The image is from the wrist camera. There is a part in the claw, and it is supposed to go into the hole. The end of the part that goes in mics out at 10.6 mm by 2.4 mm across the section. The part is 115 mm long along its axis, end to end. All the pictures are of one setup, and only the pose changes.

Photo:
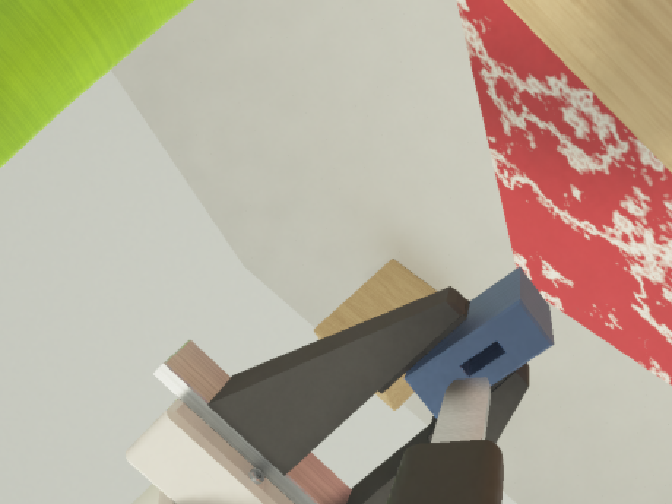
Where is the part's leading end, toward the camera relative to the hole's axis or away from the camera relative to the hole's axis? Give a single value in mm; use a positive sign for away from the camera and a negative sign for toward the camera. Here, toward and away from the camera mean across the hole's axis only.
-1.4
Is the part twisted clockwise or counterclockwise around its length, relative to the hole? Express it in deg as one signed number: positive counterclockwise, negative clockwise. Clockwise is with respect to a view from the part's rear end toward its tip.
-29.7
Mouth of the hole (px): (482, 359)
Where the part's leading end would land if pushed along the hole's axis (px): (474, 353)
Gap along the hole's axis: 19.3 mm

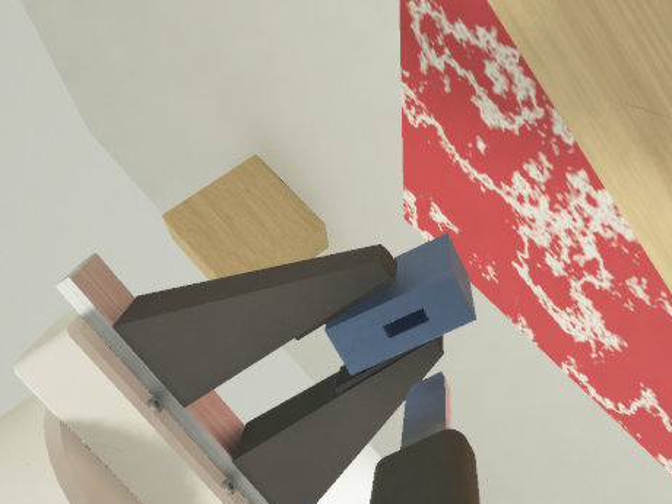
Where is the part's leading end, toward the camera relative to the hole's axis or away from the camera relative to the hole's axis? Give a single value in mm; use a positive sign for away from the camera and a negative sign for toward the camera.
4.1
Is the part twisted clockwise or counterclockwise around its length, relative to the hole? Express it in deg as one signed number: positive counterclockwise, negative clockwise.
1.4
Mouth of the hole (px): (406, 323)
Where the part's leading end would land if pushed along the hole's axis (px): (426, 337)
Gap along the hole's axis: 25.6 mm

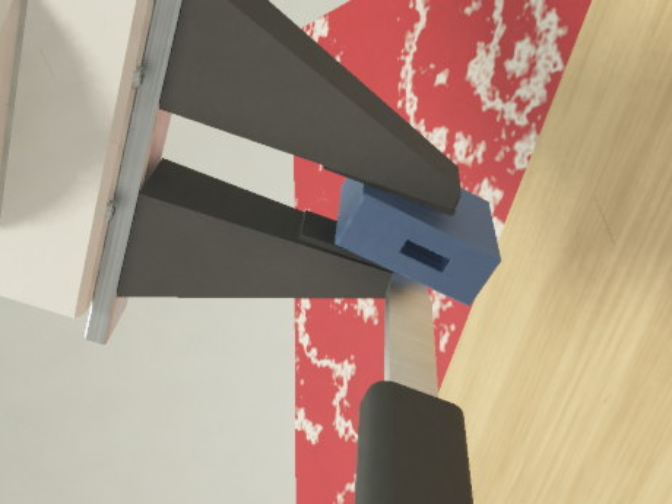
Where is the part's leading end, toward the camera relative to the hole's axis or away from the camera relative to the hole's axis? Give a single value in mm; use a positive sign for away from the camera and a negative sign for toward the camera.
-1.7
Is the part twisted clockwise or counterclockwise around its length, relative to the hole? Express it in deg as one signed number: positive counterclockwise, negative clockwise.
3.4
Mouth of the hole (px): (425, 256)
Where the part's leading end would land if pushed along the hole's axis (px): (407, 251)
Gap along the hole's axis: 14.1 mm

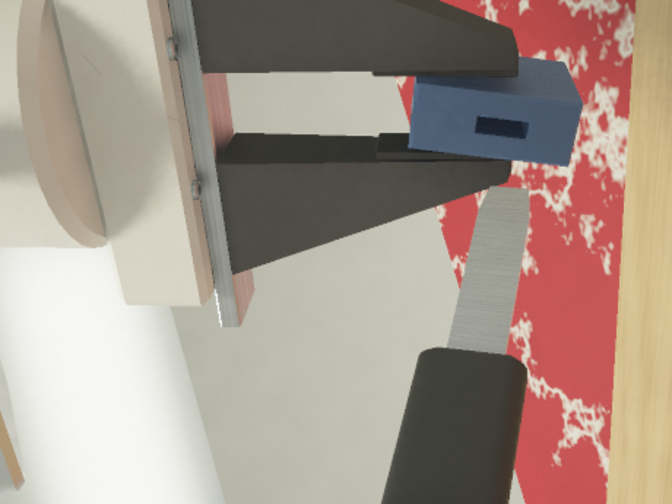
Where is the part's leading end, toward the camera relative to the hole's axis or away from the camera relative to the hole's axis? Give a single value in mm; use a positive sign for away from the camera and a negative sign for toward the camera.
4.0
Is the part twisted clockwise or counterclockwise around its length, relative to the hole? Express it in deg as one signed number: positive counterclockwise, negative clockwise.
9.1
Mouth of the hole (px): (502, 128)
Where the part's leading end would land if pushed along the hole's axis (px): (501, 144)
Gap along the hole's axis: 26.3 mm

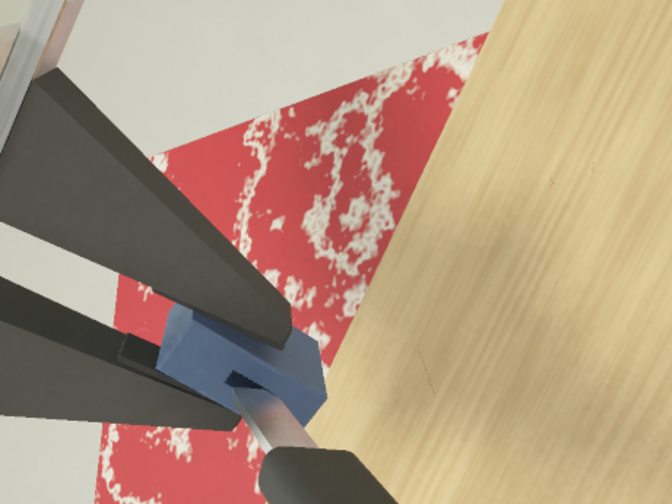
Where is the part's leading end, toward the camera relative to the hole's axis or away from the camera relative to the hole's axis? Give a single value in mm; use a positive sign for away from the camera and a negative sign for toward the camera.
-1.6
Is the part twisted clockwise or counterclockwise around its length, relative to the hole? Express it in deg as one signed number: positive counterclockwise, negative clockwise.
21.5
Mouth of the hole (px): (250, 389)
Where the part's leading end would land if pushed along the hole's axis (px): (249, 383)
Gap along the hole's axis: 3.7 mm

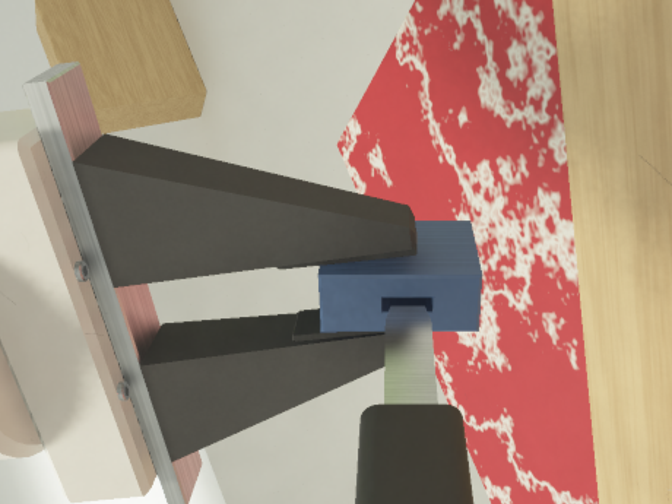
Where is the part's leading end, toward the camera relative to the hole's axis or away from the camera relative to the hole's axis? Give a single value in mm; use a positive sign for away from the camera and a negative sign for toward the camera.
0.0
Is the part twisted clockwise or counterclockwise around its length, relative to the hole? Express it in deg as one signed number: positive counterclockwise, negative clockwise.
0.0
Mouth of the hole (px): (407, 305)
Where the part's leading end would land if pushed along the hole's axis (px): (407, 305)
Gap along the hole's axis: 1.7 mm

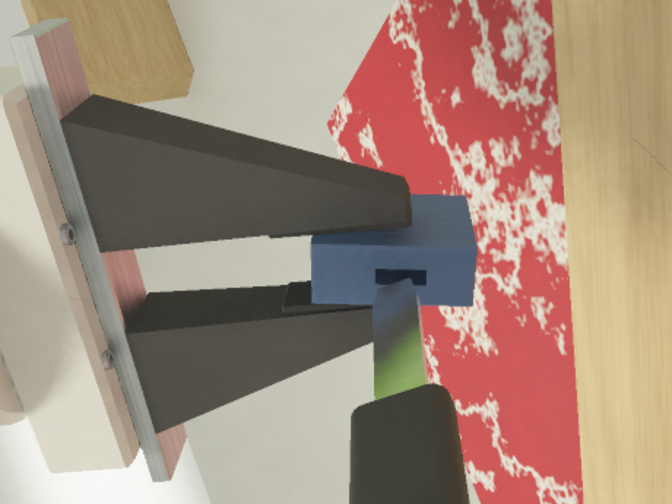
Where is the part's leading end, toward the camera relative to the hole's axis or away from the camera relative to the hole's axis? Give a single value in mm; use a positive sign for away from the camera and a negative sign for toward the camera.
0.8
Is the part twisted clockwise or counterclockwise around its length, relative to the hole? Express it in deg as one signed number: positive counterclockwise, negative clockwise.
22.2
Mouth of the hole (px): (401, 277)
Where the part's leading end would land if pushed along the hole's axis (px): (394, 281)
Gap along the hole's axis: 2.2 mm

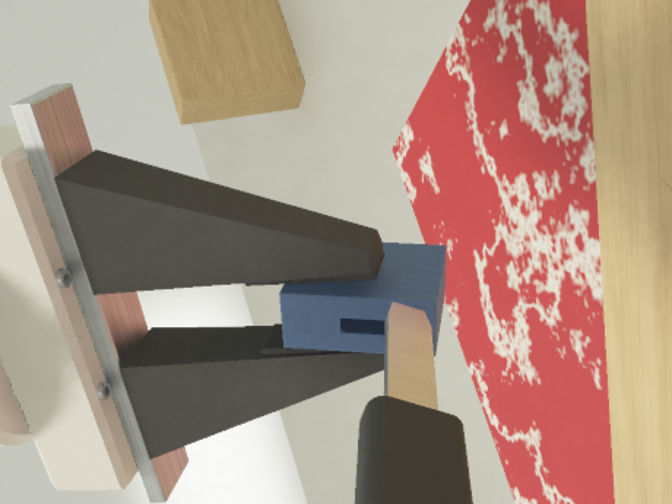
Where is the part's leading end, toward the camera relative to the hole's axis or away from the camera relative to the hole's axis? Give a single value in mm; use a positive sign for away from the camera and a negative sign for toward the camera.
-10.2
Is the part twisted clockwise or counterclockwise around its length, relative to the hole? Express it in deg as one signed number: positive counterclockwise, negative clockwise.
-19.4
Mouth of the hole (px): (364, 327)
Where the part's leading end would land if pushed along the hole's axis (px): (409, 302)
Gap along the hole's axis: 3.3 mm
